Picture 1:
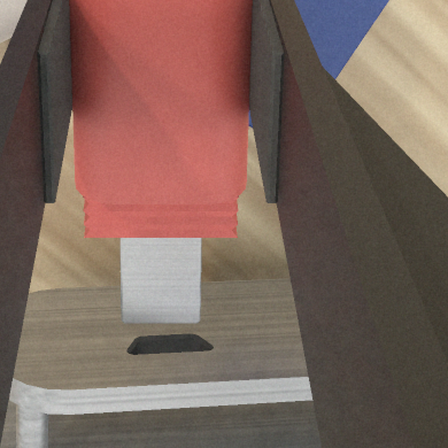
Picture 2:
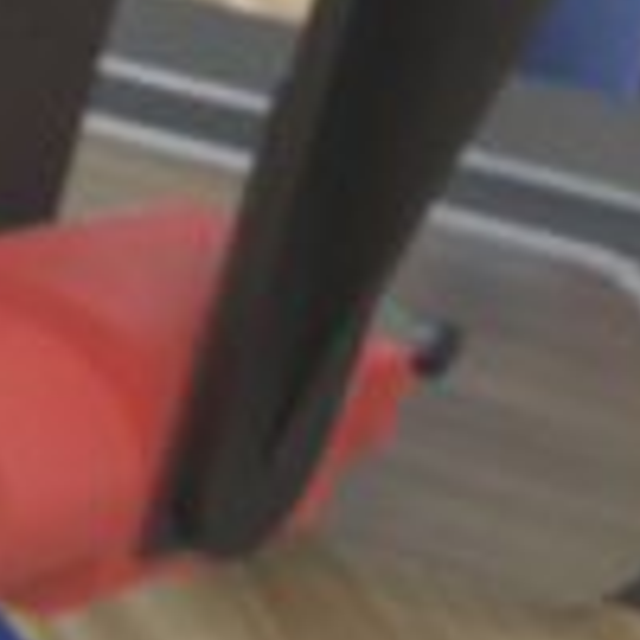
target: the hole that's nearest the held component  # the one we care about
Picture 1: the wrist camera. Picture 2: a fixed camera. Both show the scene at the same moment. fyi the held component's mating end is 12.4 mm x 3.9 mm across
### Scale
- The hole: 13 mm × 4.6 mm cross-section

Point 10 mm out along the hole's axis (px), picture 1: x=170, y=287
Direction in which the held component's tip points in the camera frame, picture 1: [0.00, 0.93, 0.36]
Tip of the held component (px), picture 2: x=377, y=322

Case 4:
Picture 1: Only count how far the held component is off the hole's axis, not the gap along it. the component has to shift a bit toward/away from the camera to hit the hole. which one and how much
away, 4.3 mm

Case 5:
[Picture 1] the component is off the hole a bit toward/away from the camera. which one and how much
toward, 4.3 mm
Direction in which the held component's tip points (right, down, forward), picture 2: [0.62, -0.21, 0.76]
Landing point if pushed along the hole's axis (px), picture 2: x=420, y=302

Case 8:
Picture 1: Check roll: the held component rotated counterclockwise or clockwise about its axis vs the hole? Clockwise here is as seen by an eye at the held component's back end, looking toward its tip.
Clockwise

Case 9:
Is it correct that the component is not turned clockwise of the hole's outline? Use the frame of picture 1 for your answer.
No
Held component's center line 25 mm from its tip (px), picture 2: x=234, y=362
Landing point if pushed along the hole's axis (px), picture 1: x=159, y=357
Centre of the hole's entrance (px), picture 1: x=168, y=343
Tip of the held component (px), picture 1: x=160, y=316

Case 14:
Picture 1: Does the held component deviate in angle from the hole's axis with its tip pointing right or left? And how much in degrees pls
1 degree right
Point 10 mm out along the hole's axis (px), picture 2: x=334, y=366
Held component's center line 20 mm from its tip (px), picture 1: x=160, y=204

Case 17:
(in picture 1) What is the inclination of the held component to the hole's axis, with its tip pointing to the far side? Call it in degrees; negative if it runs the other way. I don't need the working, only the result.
7
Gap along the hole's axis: 0.72 cm
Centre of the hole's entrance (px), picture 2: x=394, y=339

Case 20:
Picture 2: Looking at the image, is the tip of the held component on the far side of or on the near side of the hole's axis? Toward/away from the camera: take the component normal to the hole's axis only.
Near side
